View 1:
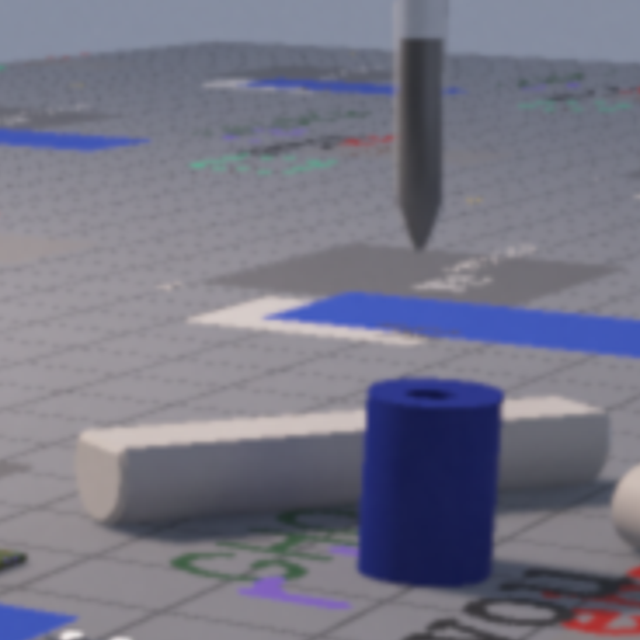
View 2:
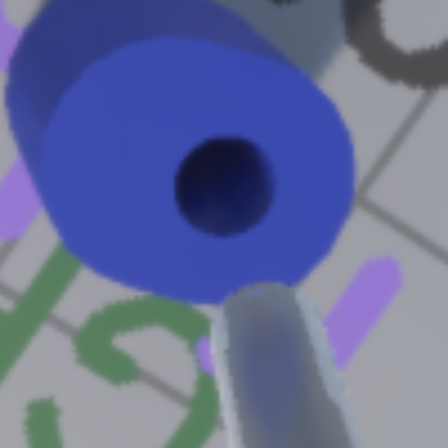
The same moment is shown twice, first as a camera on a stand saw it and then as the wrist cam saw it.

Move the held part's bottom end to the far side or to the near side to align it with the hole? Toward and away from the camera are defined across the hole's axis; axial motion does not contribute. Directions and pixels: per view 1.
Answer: Near side
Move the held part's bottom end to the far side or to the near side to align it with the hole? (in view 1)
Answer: Near side
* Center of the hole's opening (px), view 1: [431, 394]
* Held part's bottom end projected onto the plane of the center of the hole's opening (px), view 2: [201, 219]
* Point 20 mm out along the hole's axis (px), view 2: [277, 253]
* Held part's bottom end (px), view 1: [419, 253]
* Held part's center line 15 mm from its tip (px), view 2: [277, 376]
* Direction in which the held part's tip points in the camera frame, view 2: [-0.07, -0.25, 0.97]
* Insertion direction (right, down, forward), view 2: [-0.19, -0.22, 0.96]
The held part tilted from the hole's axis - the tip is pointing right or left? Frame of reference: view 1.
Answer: Right
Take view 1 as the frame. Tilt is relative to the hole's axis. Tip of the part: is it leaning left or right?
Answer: Right.
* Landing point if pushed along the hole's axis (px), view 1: [411, 392]
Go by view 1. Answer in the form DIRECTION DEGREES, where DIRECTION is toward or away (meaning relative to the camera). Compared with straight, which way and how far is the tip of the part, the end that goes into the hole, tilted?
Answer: toward 7
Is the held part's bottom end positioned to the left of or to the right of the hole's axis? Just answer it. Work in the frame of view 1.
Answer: Left
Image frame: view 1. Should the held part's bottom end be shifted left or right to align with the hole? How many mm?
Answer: Right, 3 mm
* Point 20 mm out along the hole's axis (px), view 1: [438, 272]
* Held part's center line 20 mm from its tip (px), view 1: [420, 127]
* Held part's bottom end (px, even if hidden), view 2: [257, 301]
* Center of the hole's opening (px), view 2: [225, 186]
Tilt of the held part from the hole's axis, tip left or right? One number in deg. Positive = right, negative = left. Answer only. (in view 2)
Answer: 7
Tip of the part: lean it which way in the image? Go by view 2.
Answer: Left
